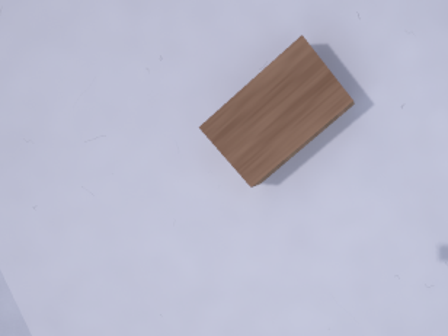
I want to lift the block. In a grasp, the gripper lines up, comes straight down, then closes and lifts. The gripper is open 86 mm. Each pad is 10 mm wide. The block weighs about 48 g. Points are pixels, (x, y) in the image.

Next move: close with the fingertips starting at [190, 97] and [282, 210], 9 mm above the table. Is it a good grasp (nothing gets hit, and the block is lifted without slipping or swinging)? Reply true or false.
true
